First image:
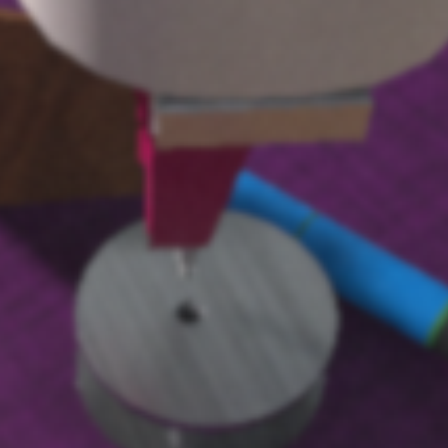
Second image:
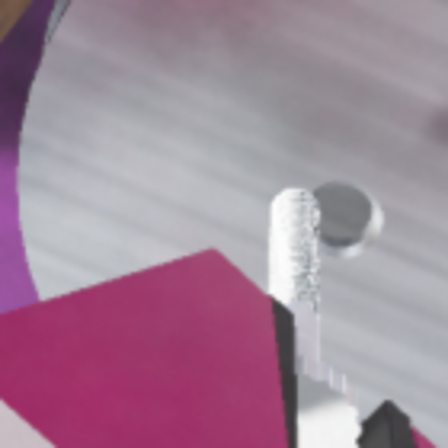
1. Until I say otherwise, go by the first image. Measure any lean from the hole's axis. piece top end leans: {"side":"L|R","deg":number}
{"side":"L","deg":6}

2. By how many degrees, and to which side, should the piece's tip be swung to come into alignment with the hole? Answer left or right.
6 degrees, left

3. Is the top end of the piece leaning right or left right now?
Left

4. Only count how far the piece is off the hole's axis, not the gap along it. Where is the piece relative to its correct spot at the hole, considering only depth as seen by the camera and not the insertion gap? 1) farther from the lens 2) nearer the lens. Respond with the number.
1

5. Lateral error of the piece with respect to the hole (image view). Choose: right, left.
Left

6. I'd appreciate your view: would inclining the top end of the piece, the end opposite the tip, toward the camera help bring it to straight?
No

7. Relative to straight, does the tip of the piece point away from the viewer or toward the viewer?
away

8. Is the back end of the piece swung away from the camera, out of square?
No
